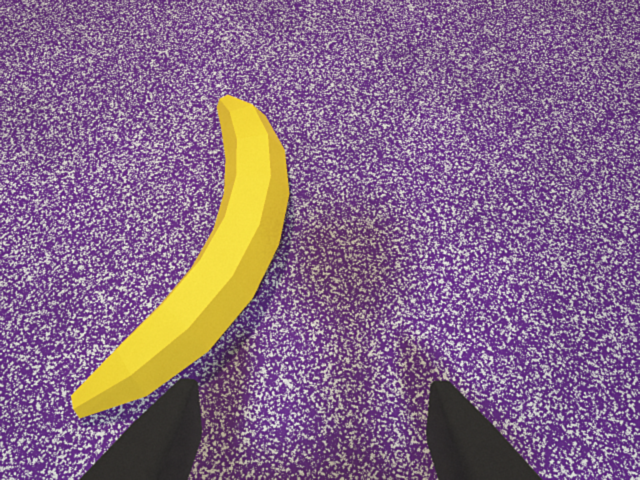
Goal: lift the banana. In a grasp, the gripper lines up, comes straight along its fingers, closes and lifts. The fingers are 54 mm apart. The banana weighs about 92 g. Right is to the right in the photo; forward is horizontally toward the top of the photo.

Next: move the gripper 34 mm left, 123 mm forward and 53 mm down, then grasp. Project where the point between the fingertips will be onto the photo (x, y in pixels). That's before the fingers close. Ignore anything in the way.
[240, 154]

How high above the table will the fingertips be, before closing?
37 mm

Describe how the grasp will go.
The fingers miss it, and close on air.

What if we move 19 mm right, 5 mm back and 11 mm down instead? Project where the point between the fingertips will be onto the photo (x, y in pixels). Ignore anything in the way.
[391, 437]
